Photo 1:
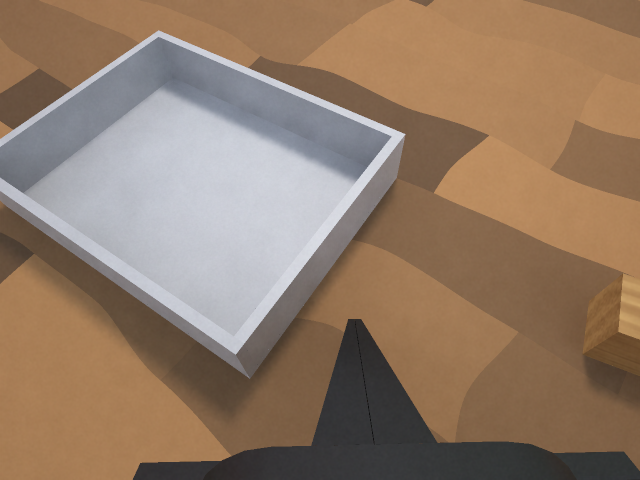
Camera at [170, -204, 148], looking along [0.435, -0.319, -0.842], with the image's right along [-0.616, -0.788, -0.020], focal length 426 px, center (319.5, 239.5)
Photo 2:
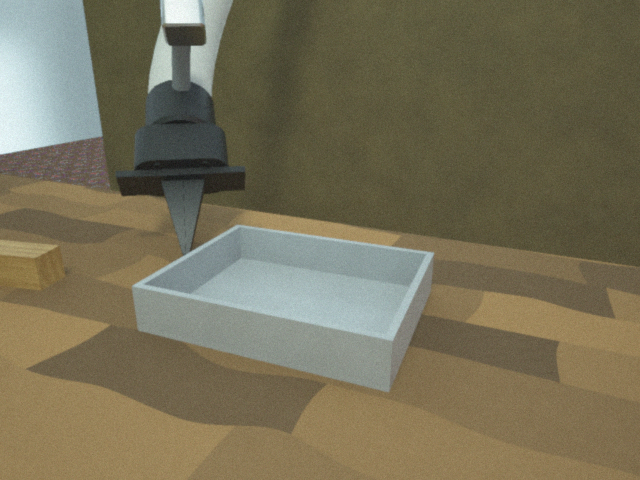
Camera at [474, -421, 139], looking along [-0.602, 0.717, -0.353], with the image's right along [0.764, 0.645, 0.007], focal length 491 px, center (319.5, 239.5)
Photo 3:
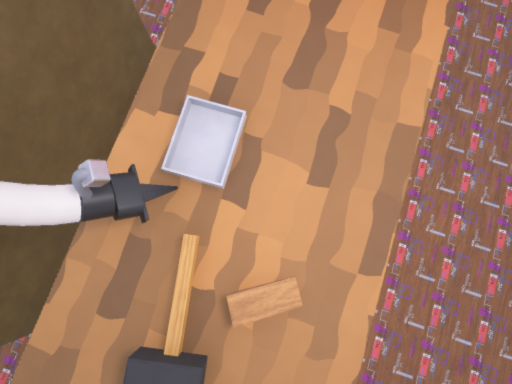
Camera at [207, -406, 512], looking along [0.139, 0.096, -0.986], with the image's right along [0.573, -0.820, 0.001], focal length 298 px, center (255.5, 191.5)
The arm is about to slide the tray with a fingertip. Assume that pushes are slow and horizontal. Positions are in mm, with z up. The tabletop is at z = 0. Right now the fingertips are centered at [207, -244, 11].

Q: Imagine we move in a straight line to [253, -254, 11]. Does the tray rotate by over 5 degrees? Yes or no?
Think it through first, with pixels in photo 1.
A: The push goes from [354, 324] to [297, 221].
In photo 1, it goes mostly up.
The center of mass is at [198, 179]. Projected to the push's height, it's at [196, 175].
The push's line passes right of the center of mass.
Pushing up, right of the center of mass, turns it counterclockwise.
Answer: Yes
